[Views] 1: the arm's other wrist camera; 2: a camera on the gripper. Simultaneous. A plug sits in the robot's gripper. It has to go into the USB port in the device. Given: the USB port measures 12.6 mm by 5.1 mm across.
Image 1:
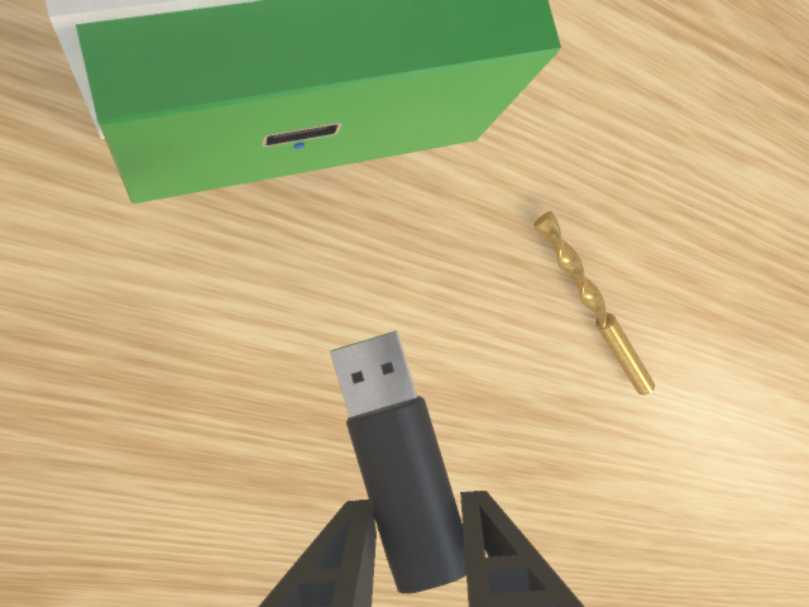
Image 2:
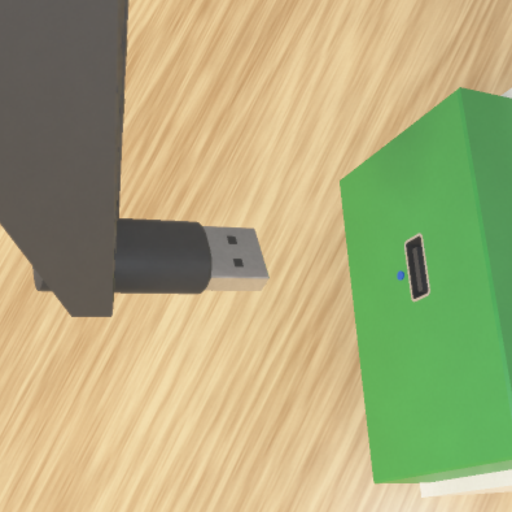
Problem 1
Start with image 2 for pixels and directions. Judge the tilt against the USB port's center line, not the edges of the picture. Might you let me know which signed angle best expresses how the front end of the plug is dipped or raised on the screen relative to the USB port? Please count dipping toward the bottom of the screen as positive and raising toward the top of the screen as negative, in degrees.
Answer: -4°

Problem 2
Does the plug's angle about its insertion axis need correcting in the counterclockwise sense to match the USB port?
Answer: No.

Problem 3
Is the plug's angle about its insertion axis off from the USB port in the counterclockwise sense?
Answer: Yes.

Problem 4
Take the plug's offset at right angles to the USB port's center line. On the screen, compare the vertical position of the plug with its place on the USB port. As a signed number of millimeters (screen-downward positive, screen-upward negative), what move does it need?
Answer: -1.7 mm

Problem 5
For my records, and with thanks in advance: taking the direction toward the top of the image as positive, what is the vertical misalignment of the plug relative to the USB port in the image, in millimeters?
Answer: -1.7 mm

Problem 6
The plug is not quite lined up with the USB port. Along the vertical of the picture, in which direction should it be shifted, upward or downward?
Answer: Upward

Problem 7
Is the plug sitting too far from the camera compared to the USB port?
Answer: No

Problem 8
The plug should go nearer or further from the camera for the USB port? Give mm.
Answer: Further, 0.7 mm.

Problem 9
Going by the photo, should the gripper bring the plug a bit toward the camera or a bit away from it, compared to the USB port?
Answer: A bit away from the camera, 0.7 mm.
